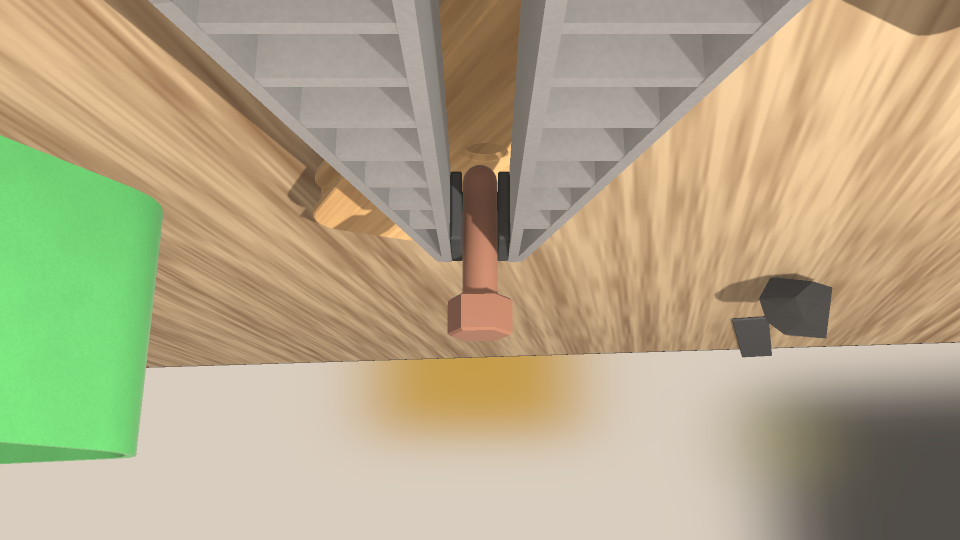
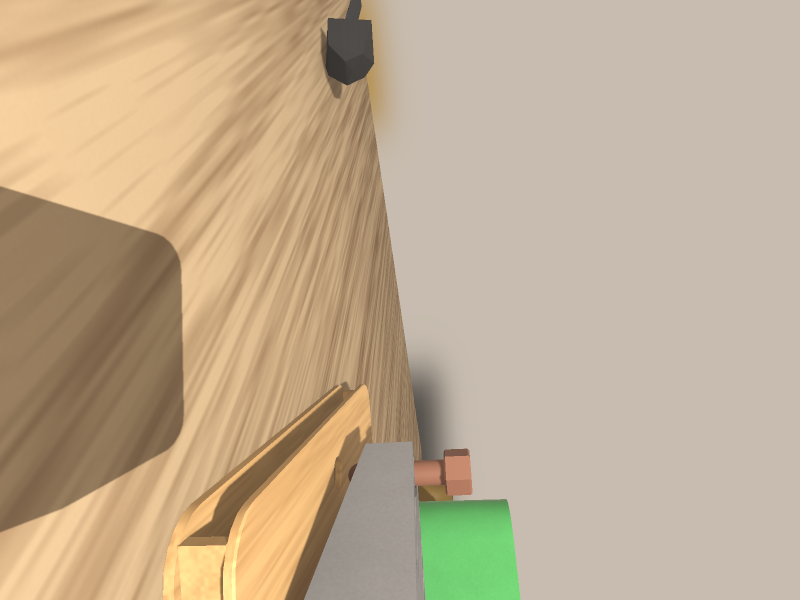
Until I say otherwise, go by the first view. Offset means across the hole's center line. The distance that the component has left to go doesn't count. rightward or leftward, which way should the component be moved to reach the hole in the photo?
rightward
